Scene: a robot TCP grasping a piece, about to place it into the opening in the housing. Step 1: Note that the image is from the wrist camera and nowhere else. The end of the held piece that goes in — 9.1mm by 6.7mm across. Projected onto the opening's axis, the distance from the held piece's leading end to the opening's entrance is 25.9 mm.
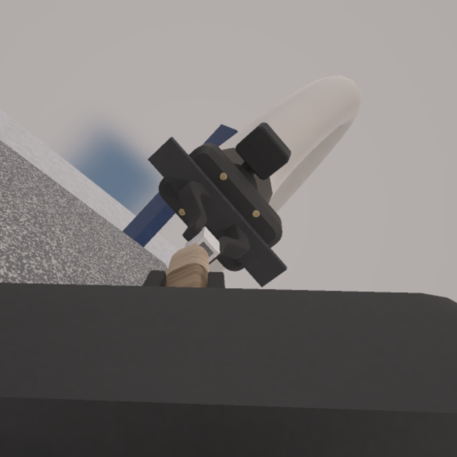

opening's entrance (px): (201, 253)
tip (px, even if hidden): (190, 253)
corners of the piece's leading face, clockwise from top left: (177, 250), (196, 242), (202, 255), (184, 263)
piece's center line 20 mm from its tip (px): (188, 268)
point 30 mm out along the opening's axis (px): (198, 273)
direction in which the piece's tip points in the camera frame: [0.01, -0.16, 0.99]
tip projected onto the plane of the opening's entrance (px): (193, 239)
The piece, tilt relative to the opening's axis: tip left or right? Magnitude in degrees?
left, 1 deg
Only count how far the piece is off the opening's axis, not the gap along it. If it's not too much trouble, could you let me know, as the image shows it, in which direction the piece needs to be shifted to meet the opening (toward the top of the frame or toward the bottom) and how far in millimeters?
Toward the bottom of the frame, 7.4 mm
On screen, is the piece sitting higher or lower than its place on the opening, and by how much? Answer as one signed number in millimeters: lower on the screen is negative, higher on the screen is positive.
+7.4 mm
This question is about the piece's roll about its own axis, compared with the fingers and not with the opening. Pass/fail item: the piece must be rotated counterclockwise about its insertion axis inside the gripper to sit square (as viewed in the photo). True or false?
False
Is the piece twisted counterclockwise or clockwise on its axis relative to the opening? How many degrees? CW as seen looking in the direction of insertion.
clockwise, 17 deg
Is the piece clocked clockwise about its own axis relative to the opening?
yes
